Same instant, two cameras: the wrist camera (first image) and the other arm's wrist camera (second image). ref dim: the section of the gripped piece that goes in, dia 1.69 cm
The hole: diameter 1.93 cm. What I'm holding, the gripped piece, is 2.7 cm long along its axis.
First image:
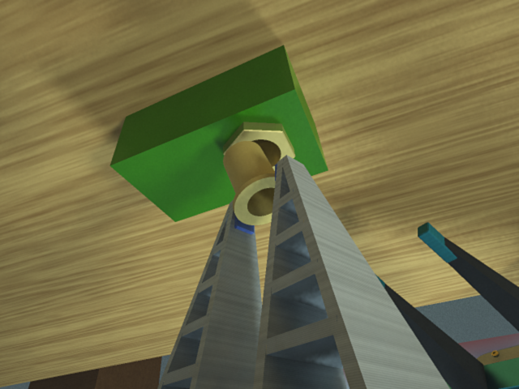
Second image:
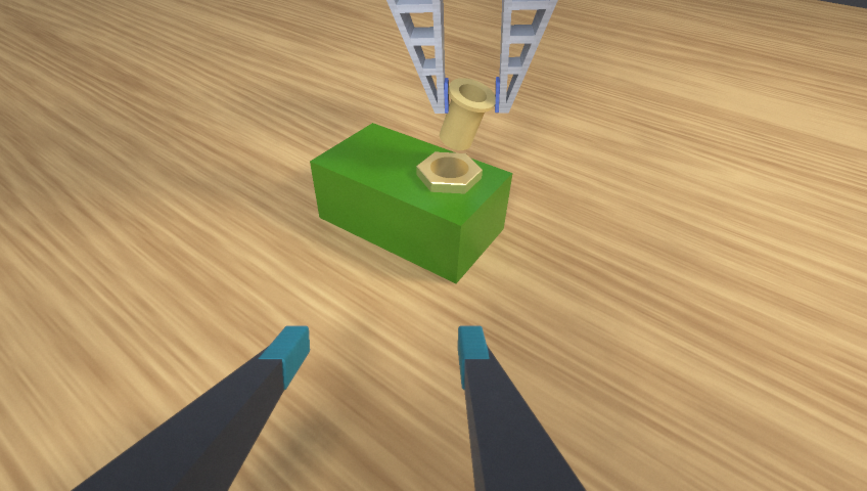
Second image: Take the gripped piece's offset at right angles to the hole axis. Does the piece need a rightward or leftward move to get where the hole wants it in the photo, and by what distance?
Leftward, 2 mm

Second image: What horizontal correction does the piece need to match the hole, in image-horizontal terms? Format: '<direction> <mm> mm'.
left 2 mm

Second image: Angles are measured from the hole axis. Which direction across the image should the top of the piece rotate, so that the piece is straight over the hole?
Left

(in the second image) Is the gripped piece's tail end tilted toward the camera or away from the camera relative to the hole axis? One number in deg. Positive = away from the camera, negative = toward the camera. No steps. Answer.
-8.3

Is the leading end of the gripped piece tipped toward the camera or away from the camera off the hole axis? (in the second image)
away

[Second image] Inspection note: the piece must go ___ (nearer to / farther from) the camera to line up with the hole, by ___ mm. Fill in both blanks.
Nearer to, 11 mm

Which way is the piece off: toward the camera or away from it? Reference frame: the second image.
Away from the camera, 11 mm.
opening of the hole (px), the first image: (259, 155)
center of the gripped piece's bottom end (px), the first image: (243, 158)
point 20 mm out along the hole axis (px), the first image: (263, 189)
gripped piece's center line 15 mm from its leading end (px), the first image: (254, 180)
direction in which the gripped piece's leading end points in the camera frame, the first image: [-0.33, -0.63, 0.70]
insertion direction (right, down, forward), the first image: [-0.08, -0.75, 0.65]
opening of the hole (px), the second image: (449, 167)
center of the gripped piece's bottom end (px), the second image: (455, 138)
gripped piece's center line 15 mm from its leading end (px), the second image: (464, 114)
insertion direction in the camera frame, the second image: [-0.03, 0.75, 0.67]
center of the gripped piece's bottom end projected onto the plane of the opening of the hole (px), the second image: (454, 155)
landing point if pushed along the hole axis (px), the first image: (242, 142)
